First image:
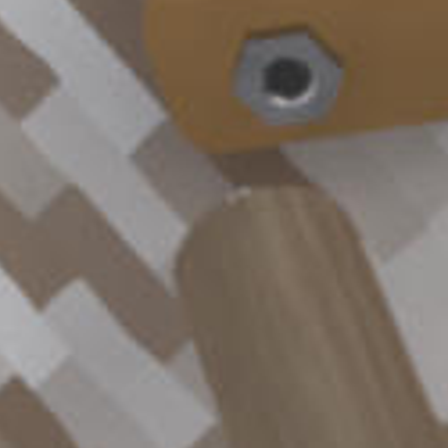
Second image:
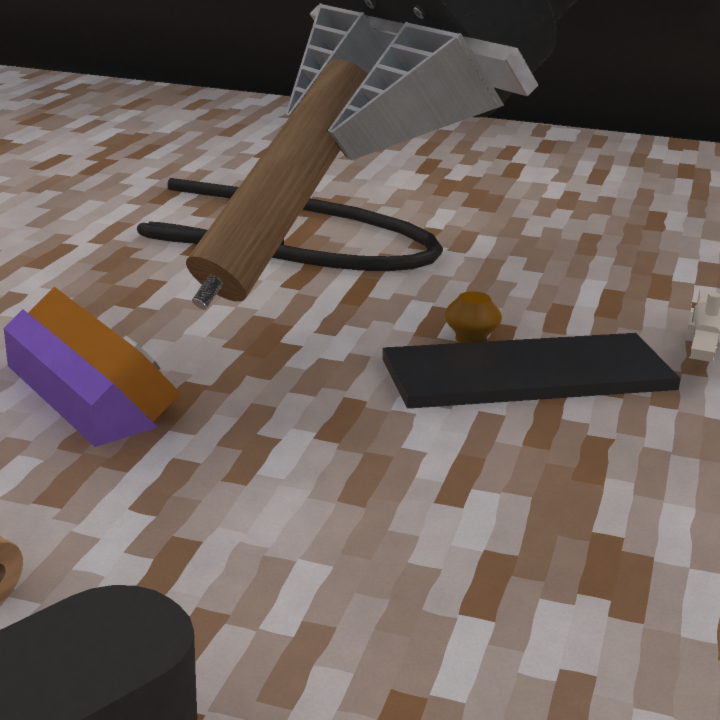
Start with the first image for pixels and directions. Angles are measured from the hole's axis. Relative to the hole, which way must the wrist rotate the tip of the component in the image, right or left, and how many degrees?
Right, 15.1 degrees
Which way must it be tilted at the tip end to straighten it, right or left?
right
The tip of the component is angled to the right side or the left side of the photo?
It is angled to the left side.
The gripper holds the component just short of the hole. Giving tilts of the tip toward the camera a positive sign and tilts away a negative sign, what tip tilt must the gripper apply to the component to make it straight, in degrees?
+3.7°
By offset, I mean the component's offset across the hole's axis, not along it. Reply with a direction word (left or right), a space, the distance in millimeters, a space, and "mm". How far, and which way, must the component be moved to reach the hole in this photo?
right 5.5 mm
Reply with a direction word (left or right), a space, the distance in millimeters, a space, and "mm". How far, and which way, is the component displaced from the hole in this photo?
left 5.5 mm
